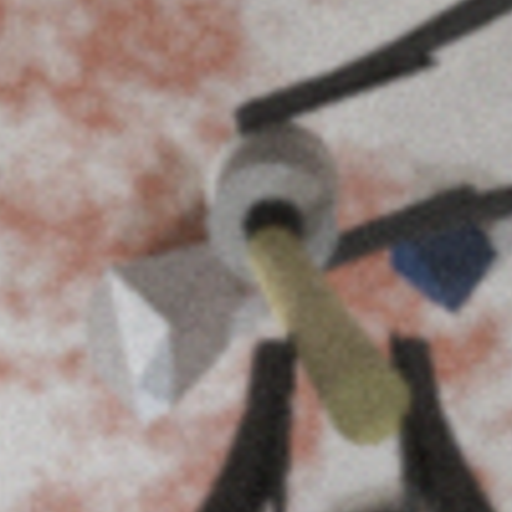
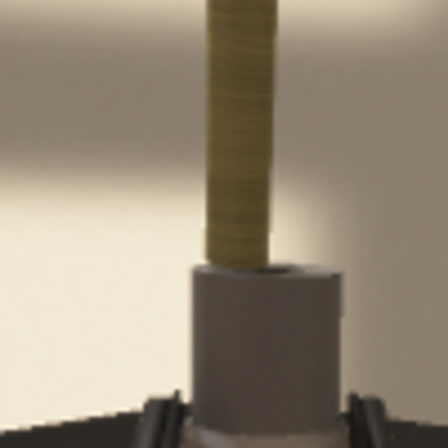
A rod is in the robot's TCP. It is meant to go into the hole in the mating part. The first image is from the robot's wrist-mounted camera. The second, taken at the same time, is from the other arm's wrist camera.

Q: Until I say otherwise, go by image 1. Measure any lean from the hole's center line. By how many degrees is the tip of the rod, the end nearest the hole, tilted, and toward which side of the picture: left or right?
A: 8° to the left
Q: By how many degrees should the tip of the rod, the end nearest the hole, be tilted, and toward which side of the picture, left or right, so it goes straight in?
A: 8° to the right
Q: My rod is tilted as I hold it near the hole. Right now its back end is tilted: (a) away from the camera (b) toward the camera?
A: b
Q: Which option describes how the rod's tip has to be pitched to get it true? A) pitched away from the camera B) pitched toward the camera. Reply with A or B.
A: B
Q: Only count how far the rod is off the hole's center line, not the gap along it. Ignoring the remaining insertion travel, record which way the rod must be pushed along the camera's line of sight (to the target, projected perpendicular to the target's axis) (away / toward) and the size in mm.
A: Toward, 4 mm
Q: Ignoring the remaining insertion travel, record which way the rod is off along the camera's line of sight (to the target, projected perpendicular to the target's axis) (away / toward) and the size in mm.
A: Away, 4 mm
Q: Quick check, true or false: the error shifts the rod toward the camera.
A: False
